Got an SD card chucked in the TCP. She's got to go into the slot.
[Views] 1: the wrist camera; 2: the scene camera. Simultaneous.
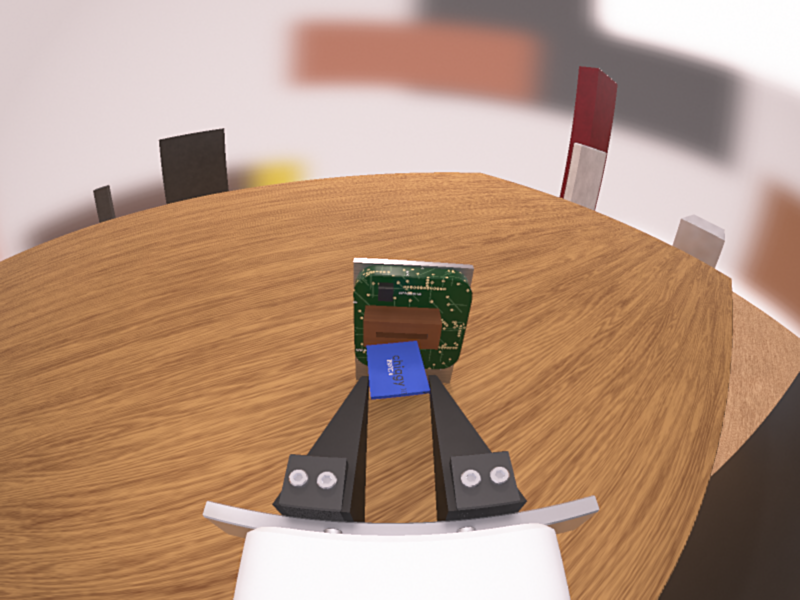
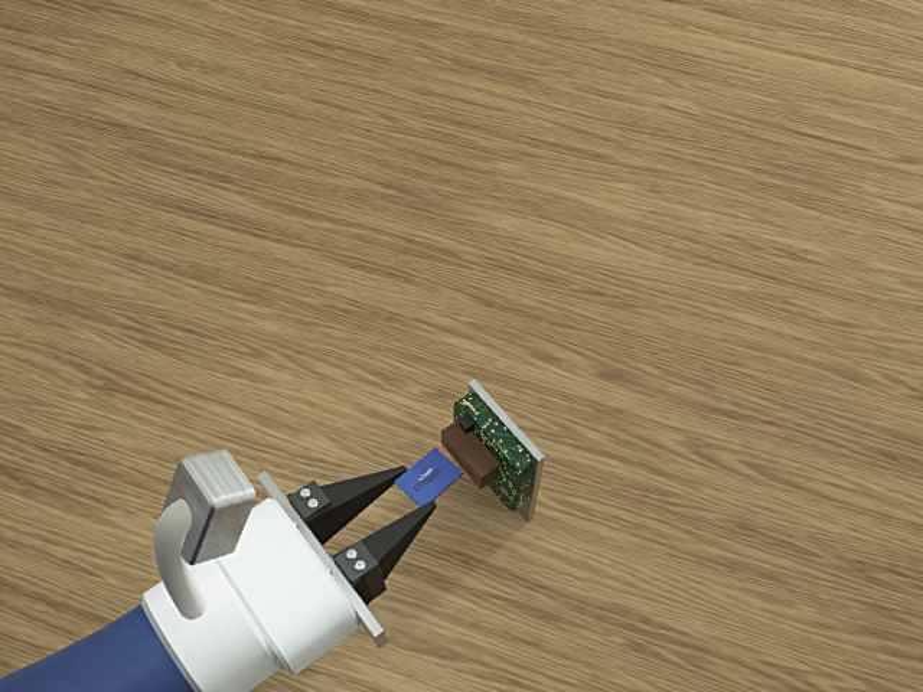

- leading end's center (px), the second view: (449, 460)
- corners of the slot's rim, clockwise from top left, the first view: (376, 331), (428, 334), (427, 339), (375, 337)

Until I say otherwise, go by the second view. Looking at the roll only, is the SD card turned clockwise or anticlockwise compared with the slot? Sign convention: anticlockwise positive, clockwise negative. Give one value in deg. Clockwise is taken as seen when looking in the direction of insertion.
+5

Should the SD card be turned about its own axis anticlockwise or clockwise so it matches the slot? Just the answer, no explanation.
clockwise
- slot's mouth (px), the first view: (402, 335)

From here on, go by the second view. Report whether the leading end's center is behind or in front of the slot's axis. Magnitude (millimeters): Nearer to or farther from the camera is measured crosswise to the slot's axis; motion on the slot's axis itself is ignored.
behind, 4 mm

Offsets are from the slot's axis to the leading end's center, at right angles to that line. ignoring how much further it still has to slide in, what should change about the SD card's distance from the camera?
make it closer
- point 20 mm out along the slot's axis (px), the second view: (432, 479)
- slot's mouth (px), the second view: (460, 460)
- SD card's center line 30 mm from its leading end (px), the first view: (399, 391)
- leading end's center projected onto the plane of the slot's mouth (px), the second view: (455, 456)

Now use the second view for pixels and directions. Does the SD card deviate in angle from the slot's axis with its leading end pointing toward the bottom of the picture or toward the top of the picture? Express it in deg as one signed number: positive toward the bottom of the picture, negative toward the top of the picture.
-7

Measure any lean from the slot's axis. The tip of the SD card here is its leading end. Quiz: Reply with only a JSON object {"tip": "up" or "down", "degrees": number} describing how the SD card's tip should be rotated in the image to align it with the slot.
{"tip": "down", "degrees": 7}
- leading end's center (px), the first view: (391, 344)
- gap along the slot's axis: 4 mm
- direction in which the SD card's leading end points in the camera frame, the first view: [-0.13, -0.53, 0.84]
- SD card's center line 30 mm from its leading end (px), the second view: (411, 493)

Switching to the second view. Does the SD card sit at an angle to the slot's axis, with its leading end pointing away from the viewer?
yes

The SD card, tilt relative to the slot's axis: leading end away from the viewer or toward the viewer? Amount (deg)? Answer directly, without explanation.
away, 2°
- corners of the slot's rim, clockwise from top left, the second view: (447, 443), (474, 474), (473, 477), (447, 446)

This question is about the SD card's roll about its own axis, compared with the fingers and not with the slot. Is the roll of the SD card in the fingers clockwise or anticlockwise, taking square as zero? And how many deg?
0°
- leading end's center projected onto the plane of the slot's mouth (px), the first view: (391, 338)
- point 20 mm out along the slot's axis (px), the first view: (402, 363)
